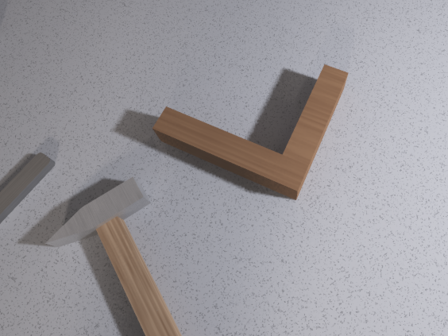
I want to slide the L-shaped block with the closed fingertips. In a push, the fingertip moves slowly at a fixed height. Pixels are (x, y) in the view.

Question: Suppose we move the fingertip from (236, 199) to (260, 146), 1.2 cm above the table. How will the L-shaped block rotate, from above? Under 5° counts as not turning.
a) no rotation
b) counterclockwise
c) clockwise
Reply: a
